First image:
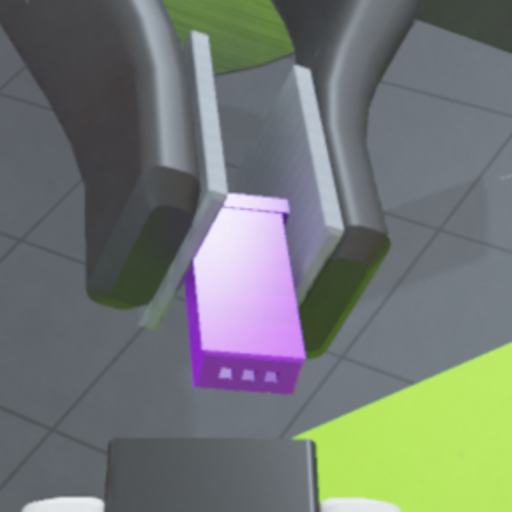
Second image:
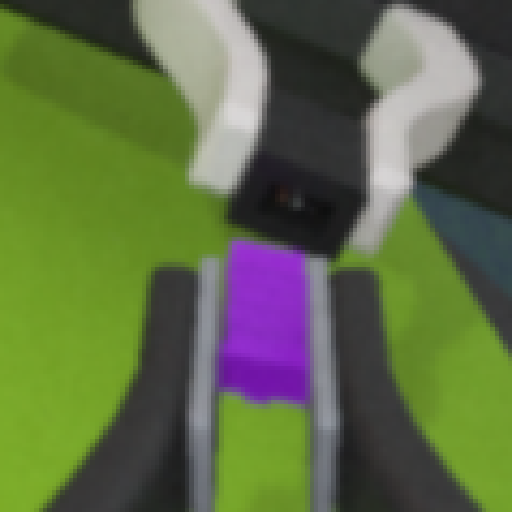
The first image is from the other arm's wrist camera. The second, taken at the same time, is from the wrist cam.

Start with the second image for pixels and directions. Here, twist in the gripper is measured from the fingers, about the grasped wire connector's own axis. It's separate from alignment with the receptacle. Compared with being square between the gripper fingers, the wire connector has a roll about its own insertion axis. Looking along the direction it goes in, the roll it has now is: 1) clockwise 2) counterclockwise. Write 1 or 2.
1
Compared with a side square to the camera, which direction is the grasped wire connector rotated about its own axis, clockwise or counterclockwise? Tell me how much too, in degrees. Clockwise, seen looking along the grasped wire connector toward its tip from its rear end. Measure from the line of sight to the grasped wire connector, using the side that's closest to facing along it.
Clockwise, 13.0 degrees
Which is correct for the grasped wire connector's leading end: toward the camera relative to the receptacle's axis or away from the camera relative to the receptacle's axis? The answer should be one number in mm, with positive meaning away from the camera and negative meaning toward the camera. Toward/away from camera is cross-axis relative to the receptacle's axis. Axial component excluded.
0.4
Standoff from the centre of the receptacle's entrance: 13.5 mm
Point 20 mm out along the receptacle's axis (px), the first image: (212, 309)
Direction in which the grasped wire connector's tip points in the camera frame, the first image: [0.09, 0.63, -0.77]
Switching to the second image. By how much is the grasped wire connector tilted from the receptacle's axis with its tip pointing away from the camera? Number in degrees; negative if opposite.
-4.1
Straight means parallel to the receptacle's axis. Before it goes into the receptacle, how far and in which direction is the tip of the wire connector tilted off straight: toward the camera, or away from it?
4.1° toward the camera
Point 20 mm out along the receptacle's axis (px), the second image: (292, 288)
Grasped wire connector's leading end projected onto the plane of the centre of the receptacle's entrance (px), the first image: (251, 498)
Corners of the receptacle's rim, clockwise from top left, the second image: (271, 179), (337, 207), (322, 237), (256, 210)
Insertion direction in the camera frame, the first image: [0.02, 0.67, -0.74]
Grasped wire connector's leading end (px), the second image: (264, 260)
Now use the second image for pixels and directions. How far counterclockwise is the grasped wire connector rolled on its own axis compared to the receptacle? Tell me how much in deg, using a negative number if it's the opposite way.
10.1
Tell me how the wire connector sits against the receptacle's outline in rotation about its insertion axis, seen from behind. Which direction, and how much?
Counterclockwise, 10.1 degrees
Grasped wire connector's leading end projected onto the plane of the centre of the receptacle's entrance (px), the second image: (269, 209)
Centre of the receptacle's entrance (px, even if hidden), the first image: (212, 486)
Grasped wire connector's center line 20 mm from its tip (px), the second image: (264, 365)
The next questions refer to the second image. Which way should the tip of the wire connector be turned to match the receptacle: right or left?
Right
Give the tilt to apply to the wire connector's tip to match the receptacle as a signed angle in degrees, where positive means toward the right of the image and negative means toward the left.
+2.9°
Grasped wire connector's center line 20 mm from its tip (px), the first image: (231, 230)
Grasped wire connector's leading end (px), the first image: (249, 375)
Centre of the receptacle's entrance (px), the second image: (296, 209)
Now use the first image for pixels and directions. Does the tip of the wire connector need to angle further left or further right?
Further left
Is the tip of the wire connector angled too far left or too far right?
Too far right
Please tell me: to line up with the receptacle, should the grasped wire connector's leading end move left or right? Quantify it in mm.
Left, 3.2 mm
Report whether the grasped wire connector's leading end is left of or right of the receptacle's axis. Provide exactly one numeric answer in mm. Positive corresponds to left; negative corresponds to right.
-3.2
